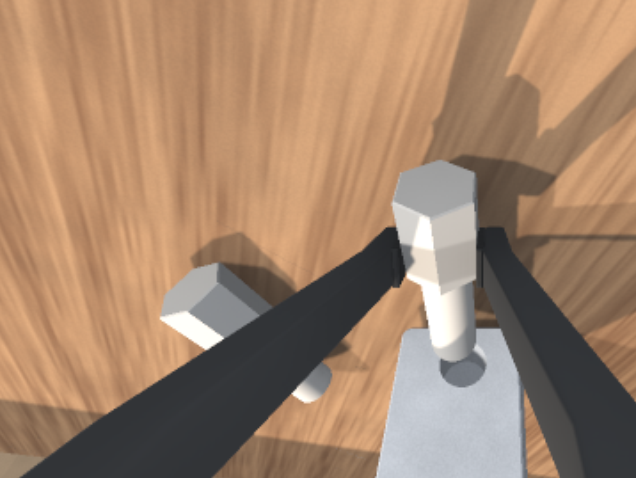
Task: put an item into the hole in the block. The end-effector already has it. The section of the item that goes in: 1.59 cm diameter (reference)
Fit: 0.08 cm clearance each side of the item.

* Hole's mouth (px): (463, 363)
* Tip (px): (454, 339)
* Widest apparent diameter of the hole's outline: 48 px
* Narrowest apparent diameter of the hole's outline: 45 px
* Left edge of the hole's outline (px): (439, 367)
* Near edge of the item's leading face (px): (456, 361)
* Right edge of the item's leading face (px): (476, 336)
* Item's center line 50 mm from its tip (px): (443, 247)
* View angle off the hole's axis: 27°
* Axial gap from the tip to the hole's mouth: 10.5 mm
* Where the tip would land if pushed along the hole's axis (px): (456, 354)
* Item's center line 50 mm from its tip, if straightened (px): (443, 247)
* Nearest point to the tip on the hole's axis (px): (461, 348)
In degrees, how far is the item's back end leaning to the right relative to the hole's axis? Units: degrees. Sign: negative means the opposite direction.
0
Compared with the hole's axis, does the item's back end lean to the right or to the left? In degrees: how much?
0°
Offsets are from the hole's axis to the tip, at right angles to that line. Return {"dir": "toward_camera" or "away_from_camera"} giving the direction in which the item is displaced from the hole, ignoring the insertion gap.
{"dir": "away_from_camera"}
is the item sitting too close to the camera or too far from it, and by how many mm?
too far from the camera, 3.6 mm
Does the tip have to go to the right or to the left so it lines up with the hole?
Right
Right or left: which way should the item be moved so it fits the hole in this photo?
right
